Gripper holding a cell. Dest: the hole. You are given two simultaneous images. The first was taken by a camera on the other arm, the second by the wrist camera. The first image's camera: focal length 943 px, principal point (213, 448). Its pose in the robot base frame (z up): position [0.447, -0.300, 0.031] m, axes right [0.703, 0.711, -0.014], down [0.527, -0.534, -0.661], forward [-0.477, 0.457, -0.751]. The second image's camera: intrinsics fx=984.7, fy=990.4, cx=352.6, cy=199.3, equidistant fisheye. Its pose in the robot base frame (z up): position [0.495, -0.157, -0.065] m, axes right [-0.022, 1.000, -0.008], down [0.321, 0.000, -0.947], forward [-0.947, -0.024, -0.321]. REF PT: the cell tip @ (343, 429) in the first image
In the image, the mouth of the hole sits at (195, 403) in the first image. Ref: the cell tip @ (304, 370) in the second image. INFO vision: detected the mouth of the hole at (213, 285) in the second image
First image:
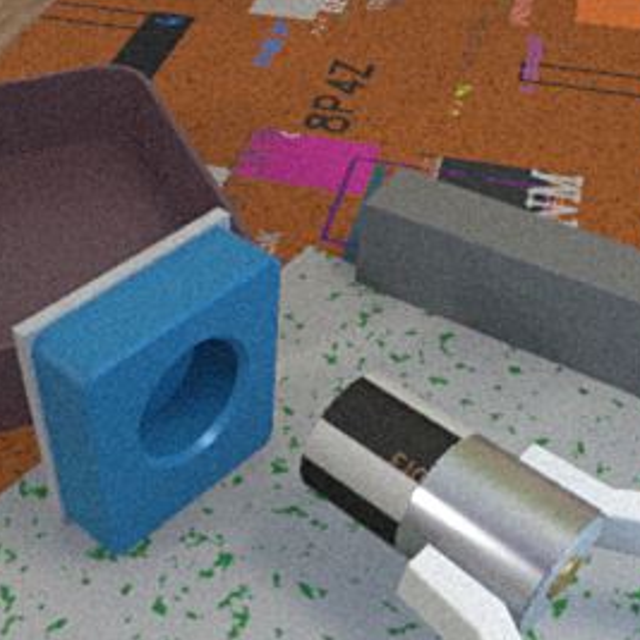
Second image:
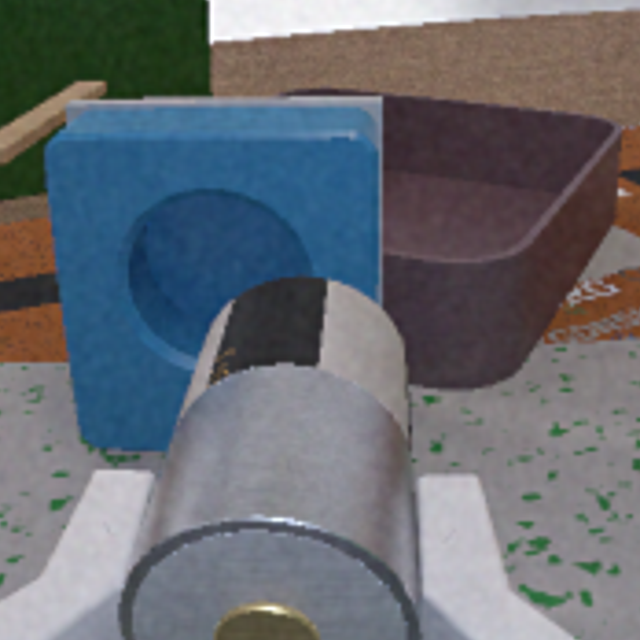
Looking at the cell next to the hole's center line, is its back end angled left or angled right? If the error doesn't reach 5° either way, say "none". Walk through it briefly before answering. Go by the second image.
Tip at (304, 370)
50 mm back along its center line: (276, 574)
If it were straight, that would be at (276, 574)
The difference has a component of 0.0 px right
At about 8.6 px/mm, that's 0.0 / 8.6 = 0.0 mm
Its back end leans asin(0.0 / 50) = 0° that way
=> none
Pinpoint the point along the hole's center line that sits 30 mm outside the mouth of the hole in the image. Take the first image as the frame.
(283, 466)
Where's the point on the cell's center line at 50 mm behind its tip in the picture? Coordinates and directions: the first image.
(518, 546)
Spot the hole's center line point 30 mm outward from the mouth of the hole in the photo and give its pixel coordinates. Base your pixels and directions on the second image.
(186, 359)
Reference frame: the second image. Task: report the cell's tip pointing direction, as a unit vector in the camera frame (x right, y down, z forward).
[0.02, -0.32, 0.95]
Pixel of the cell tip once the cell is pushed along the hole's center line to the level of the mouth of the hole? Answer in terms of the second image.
(316, 288)
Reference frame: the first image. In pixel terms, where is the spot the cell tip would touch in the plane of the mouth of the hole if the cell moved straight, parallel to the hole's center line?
(249, 366)
